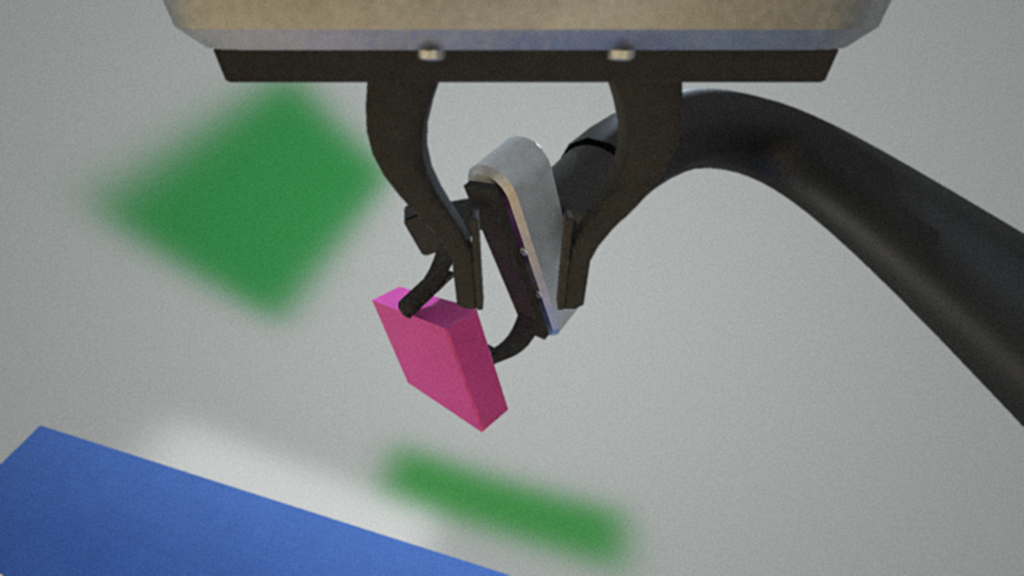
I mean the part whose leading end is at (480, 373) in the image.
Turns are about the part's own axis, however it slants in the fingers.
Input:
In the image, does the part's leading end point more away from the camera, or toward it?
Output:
toward
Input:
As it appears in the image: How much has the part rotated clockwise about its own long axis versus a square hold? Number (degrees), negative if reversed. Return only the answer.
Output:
+16
